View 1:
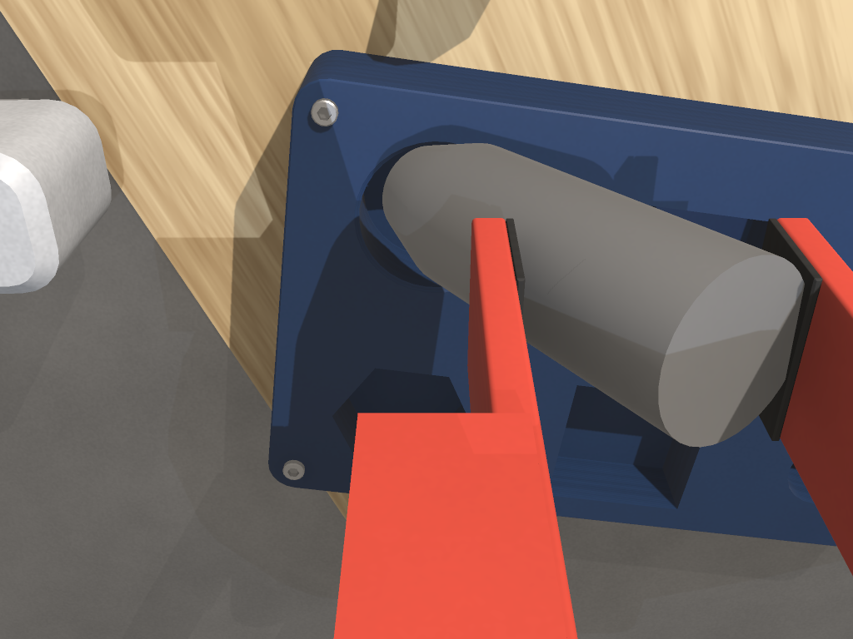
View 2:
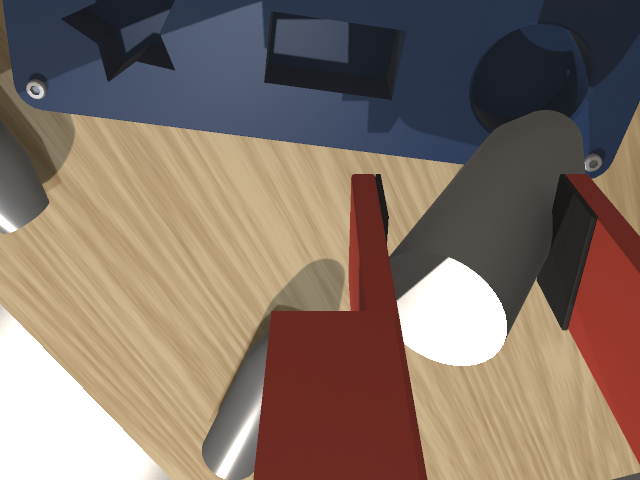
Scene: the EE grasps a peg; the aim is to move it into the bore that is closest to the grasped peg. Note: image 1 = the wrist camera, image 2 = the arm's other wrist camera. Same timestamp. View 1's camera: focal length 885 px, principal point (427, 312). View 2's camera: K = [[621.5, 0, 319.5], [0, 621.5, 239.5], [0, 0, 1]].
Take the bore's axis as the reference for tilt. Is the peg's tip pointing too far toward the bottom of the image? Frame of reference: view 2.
No
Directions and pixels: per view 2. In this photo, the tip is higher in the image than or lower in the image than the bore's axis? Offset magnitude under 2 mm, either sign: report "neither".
lower
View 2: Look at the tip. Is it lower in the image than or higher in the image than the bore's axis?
lower
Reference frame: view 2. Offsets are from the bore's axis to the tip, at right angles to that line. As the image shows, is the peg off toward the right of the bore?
Yes
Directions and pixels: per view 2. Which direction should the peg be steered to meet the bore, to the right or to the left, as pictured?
It should be steered to the left.
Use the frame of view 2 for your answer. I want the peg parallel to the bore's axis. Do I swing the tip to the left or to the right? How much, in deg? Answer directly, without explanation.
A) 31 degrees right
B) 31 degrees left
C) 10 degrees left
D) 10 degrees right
B
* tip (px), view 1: (424, 192)
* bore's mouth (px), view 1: (436, 220)
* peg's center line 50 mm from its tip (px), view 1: (640, 304)
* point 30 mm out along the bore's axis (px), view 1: (438, 301)
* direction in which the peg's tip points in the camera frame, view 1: [-0.52, -0.37, 0.77]
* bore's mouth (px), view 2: (532, 85)
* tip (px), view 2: (546, 142)
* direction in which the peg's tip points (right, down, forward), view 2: [0.52, -0.52, 0.68]
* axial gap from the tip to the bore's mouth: 11 mm
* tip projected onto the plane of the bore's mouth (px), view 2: (533, 123)
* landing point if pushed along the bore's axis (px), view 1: (424, 169)
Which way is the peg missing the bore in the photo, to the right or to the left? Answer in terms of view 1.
It's missing it to the left.
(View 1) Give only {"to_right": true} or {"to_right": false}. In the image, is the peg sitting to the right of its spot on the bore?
{"to_right": false}
